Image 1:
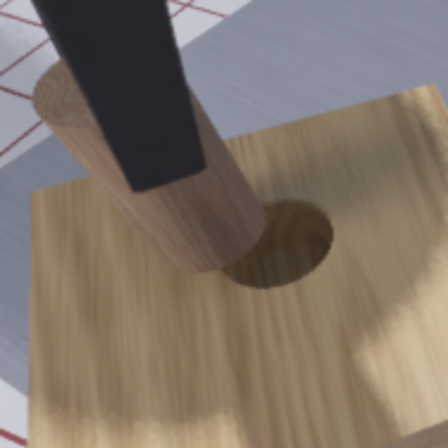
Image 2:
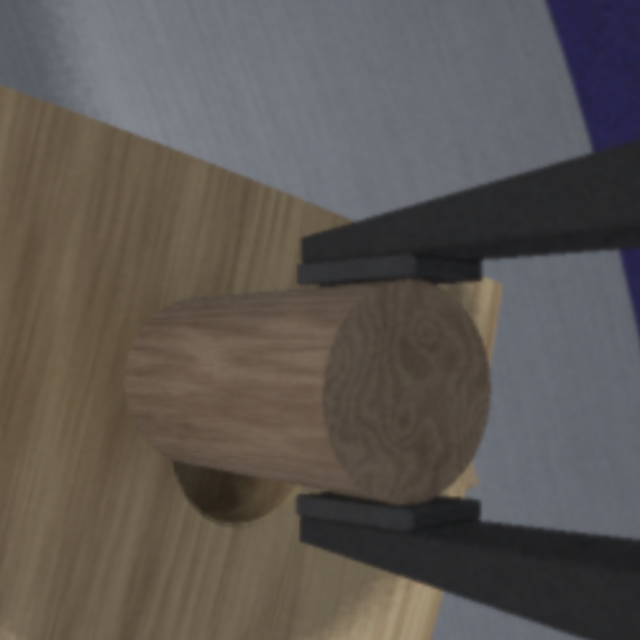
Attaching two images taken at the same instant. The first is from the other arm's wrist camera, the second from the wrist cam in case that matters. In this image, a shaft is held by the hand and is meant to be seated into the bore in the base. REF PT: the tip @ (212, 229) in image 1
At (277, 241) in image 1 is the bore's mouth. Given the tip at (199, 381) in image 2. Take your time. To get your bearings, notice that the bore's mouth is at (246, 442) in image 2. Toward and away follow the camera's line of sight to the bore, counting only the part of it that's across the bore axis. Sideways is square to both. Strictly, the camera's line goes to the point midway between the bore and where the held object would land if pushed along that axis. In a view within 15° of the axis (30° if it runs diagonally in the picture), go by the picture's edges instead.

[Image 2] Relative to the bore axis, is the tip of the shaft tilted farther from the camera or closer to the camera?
Farther

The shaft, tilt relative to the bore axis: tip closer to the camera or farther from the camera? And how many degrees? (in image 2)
Farther, 2.6°

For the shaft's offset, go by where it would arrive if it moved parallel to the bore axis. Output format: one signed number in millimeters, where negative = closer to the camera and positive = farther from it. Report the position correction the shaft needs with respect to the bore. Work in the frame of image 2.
11.5

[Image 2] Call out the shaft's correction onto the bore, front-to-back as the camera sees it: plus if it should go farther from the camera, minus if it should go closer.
+11.5 mm

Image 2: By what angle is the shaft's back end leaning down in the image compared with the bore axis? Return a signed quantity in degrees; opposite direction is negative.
+0.4
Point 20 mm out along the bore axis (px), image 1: (249, 187)
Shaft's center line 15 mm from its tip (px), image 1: (183, 190)
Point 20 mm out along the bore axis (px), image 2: (326, 452)
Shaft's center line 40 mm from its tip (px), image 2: (367, 390)
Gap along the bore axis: 3.4 mm
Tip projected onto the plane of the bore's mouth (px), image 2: (187, 380)
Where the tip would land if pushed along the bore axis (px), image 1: (217, 238)

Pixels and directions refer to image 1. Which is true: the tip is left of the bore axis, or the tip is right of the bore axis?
Left

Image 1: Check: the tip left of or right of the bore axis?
Left
